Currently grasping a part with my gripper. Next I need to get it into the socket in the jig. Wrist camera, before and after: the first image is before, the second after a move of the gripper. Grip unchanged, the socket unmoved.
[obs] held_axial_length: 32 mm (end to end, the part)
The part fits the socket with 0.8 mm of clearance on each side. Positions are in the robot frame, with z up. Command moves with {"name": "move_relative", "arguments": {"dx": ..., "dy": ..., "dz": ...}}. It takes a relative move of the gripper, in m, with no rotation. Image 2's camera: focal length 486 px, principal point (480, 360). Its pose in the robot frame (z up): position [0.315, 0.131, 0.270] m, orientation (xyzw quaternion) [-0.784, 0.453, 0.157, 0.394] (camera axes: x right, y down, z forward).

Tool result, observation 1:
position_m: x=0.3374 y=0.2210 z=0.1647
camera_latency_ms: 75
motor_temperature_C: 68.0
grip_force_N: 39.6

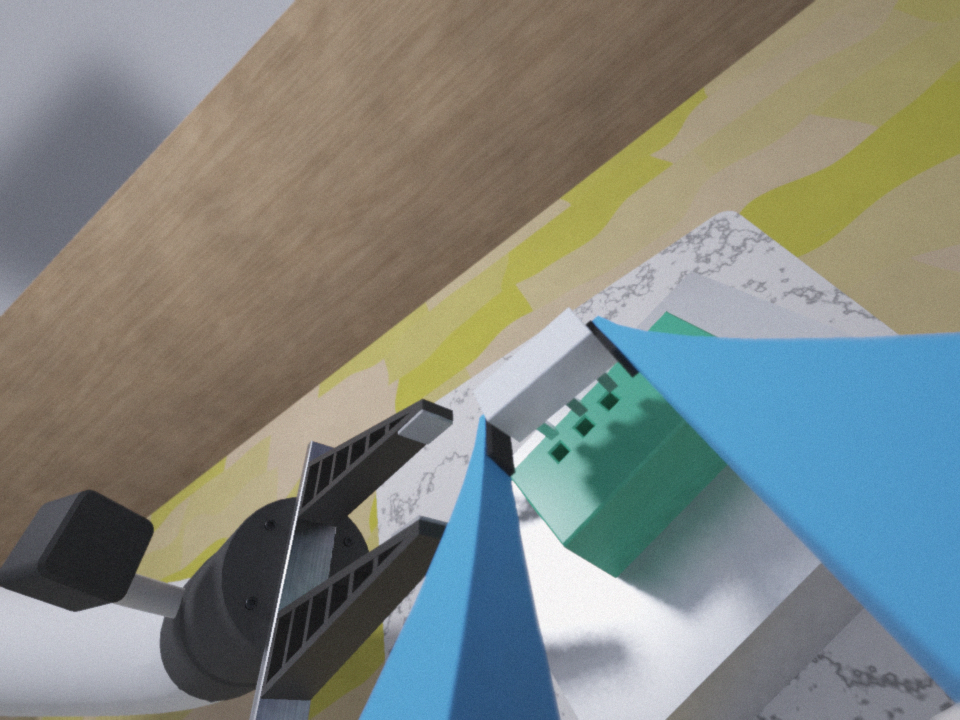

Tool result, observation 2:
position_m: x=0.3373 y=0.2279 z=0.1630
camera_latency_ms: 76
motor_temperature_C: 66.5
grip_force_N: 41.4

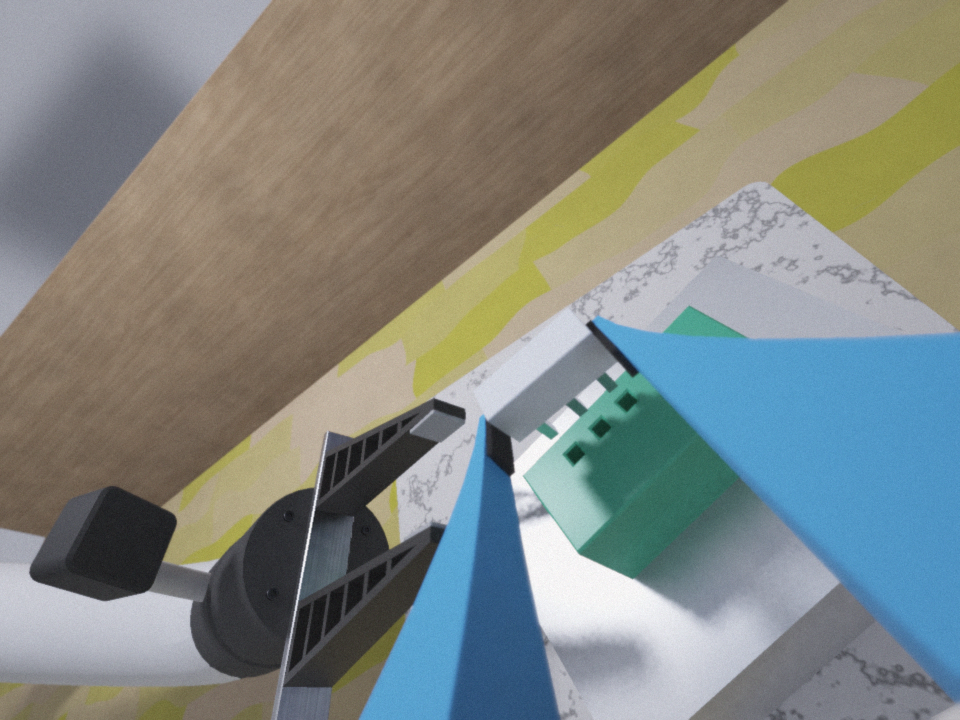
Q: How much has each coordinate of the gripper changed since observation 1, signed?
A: x=-0.0001 y=0.0069 z=-0.0017
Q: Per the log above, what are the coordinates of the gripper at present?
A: x=0.3373 y=0.2279 z=0.1630
